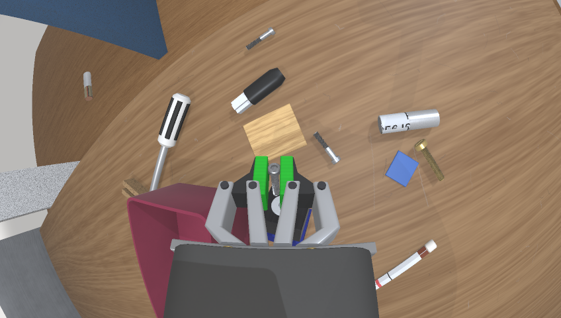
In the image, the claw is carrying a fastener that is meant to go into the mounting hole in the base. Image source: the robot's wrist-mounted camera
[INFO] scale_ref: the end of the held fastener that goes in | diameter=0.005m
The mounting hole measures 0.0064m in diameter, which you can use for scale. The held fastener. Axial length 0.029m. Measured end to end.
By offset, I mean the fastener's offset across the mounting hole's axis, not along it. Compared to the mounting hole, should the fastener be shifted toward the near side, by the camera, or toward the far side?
Toward the near side, 1.5 mm.
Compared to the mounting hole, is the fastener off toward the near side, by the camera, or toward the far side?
Toward the far side, 1.5 mm.
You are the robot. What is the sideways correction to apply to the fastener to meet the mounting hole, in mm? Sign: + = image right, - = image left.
+4.4 mm
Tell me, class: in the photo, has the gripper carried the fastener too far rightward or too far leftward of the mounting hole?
It has carried it too far leftward.
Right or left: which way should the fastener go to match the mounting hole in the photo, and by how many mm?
Right, 4.4 mm
